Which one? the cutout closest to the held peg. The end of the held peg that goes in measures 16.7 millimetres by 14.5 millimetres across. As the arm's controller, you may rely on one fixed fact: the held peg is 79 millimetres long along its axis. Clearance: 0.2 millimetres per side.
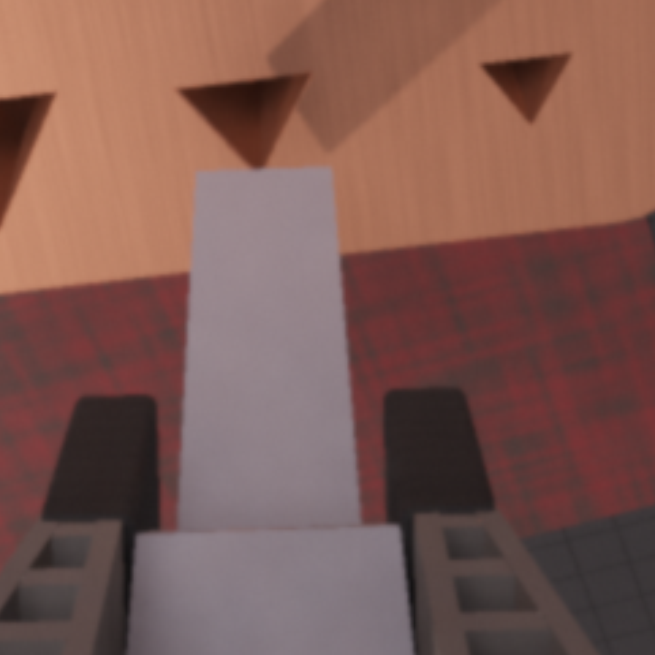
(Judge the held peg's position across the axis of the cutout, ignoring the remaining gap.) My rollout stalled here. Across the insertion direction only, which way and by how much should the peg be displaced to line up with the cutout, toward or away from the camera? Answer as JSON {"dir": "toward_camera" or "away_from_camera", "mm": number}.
{"dir": "toward_camera", "mm": 6.1}
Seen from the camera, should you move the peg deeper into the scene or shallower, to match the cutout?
Shallower
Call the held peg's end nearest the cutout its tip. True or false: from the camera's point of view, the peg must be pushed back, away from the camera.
False
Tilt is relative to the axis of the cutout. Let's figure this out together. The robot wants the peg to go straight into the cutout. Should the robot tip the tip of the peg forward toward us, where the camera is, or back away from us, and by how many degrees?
Back away from us, 2 degrees.
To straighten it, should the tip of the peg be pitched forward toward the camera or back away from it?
The tip should be pitched back away from the camera.
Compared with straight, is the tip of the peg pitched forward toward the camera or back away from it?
The tip is pitched forward toward the camera.
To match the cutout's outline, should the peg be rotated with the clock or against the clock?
against
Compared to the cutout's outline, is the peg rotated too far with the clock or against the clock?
with
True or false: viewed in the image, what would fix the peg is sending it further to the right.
False
